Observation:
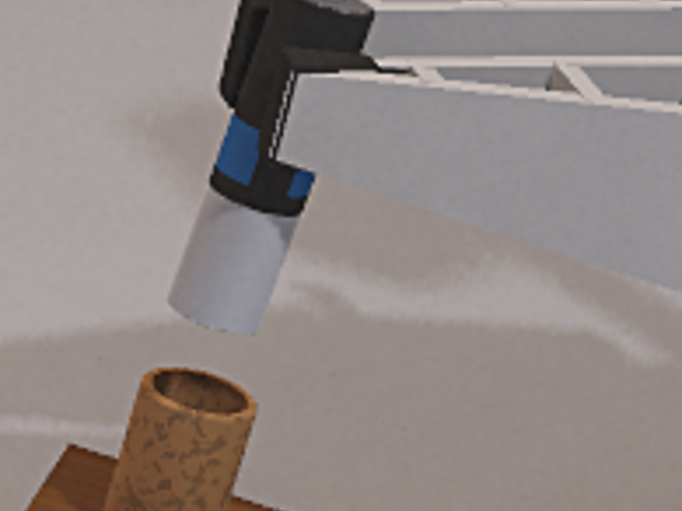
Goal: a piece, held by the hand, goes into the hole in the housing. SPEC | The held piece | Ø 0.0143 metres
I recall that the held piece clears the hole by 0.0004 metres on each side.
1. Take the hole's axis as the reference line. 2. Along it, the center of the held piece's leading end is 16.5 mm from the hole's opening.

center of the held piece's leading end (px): [212, 315]
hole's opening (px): [199, 392]
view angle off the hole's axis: 68 degrees
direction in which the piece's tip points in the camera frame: [-0.25, 0.87, 0.41]
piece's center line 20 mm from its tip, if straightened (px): [248, 191]
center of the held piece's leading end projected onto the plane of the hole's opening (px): [182, 415]
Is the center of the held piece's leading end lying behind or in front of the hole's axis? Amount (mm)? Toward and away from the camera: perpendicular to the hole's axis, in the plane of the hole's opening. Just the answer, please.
11.0 mm in front
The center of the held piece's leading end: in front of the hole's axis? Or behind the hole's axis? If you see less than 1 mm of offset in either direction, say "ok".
in front
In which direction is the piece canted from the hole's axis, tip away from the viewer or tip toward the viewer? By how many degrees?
4 degrees toward
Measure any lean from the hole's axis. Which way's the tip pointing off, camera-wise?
Toward the camera.
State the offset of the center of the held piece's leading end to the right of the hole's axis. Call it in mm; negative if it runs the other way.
-1.5
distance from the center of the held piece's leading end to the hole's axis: 11.1 mm
